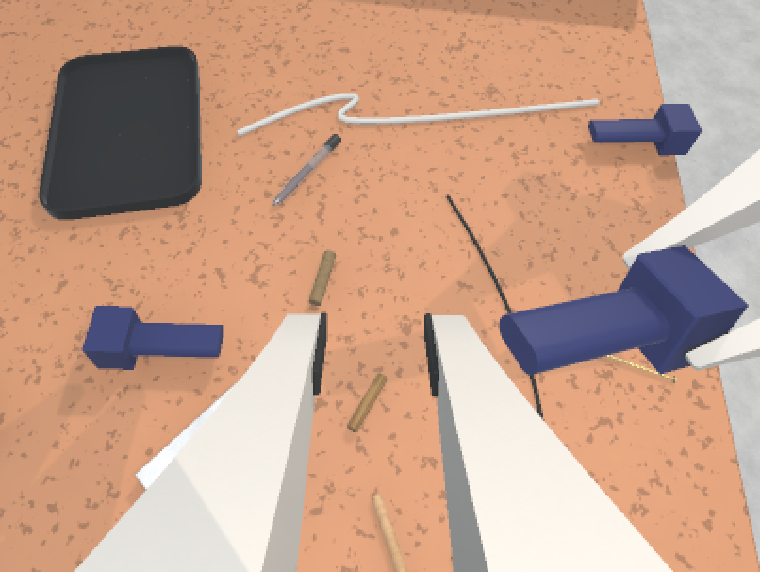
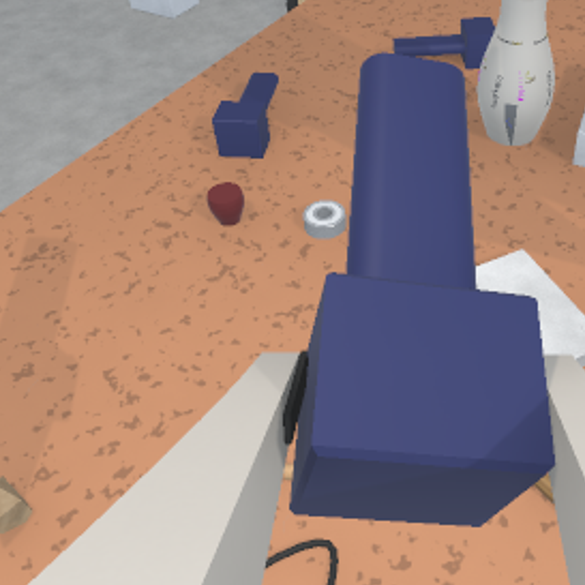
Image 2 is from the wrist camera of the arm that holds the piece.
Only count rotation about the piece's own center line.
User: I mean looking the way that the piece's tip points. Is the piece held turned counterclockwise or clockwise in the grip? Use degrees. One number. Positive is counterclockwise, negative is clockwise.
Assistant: -12.8
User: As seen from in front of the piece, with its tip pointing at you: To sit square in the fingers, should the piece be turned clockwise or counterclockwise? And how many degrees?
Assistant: clockwise, 12.8 degrees
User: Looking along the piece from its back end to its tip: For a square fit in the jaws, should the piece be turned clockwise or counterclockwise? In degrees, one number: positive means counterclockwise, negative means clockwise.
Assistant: +12.8
